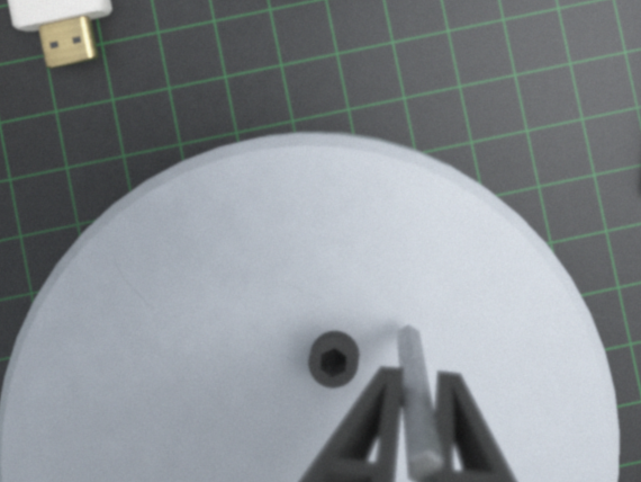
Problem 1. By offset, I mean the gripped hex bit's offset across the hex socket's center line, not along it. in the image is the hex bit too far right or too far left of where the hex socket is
too far right
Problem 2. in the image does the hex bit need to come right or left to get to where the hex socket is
left
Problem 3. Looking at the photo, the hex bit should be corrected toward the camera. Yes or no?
No
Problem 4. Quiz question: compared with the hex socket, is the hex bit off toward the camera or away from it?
Toward it
